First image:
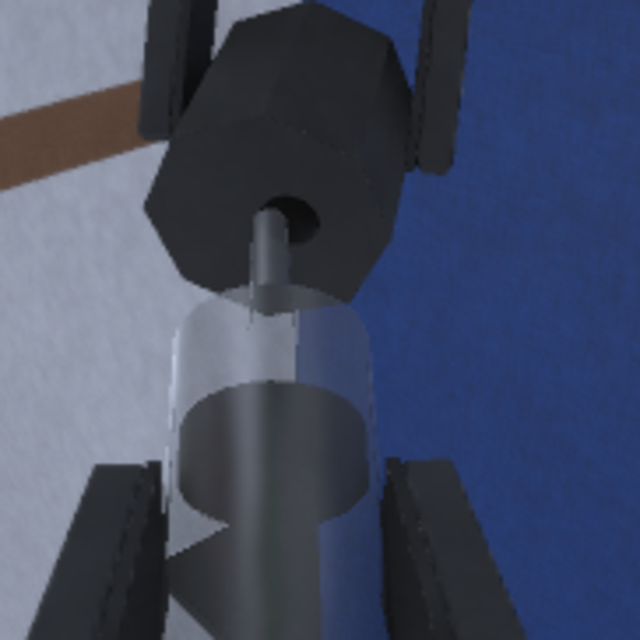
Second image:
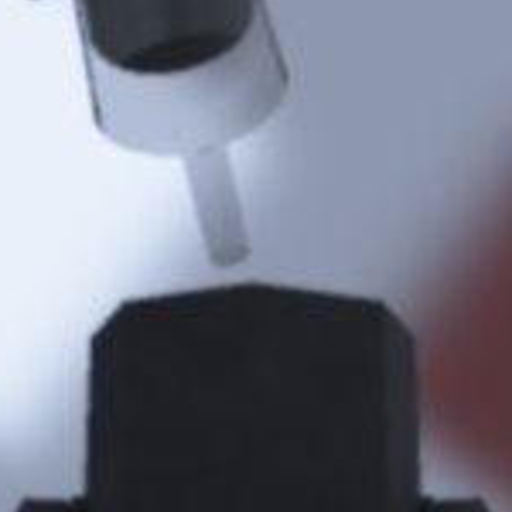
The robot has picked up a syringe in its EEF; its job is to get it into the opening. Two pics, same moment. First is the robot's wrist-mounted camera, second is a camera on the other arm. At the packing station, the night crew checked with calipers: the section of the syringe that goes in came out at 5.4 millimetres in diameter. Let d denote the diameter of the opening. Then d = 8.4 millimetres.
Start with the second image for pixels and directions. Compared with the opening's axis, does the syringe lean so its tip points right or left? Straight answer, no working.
right
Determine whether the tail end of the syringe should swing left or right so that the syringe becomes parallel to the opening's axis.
right
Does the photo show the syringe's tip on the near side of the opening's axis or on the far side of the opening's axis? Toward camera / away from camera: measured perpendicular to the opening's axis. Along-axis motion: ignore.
near side
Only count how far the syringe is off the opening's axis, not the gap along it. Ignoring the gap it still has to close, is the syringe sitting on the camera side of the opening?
Yes
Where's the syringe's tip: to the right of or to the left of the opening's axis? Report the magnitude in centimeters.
right, 0.10 cm
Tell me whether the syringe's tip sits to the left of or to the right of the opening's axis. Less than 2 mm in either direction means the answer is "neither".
neither
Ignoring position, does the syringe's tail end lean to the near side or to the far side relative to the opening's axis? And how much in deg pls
far side, 7°
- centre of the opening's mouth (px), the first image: [289, 220]
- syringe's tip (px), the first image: [270, 220]
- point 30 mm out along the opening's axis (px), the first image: [237, 377]
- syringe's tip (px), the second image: [229, 256]
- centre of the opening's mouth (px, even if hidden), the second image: [219, 333]
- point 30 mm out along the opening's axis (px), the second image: [222, 86]
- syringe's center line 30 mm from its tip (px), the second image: [176, 39]
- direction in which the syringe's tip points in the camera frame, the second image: [0.22, 0.91, -0.36]
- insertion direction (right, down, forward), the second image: [0.00, 0.97, -0.25]
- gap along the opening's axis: 0.68 cm
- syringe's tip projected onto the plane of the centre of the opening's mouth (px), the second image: [229, 319]
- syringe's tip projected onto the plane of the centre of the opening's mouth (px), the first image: [281, 190]
